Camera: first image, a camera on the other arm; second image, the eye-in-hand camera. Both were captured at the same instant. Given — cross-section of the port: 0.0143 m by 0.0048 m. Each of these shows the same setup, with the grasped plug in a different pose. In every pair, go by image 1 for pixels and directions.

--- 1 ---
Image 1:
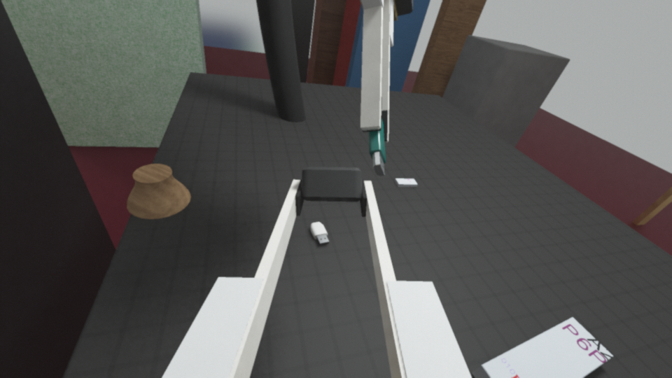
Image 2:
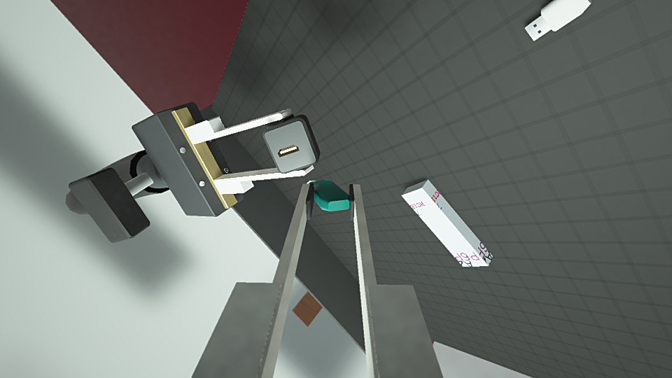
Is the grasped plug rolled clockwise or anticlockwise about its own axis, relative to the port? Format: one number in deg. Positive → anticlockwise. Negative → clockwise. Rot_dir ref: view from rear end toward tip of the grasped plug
-20
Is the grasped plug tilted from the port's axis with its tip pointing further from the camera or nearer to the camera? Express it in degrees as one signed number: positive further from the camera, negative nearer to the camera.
-20

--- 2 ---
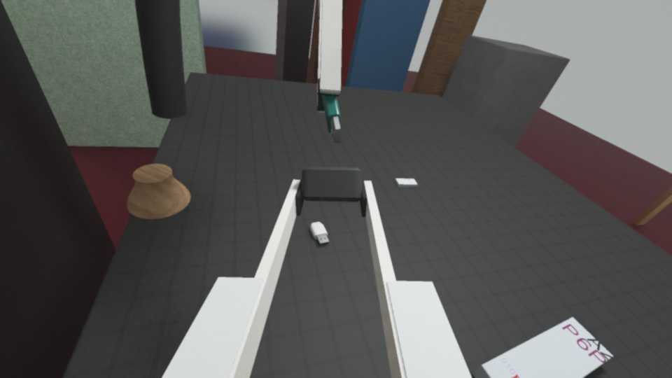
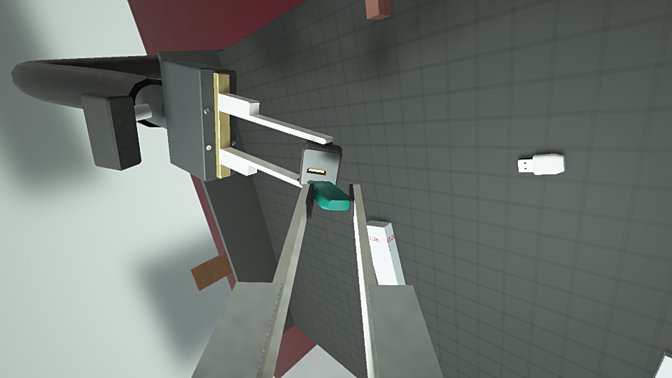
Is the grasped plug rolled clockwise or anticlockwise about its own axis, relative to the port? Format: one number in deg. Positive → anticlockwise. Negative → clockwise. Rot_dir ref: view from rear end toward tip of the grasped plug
0
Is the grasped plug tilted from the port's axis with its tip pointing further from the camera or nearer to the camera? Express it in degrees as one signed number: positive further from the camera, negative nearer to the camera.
-19

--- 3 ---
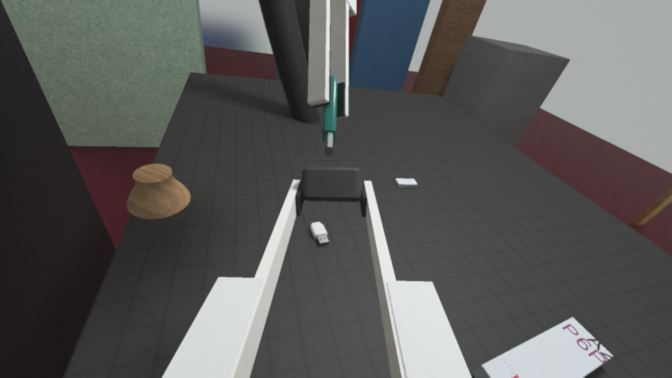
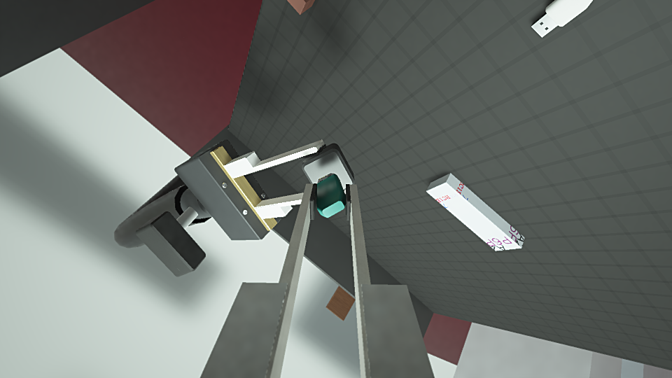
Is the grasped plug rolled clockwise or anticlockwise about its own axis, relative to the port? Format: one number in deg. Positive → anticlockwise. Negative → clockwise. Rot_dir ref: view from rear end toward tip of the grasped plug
1
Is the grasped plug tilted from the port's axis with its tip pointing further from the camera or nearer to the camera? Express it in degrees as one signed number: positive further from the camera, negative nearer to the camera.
-7
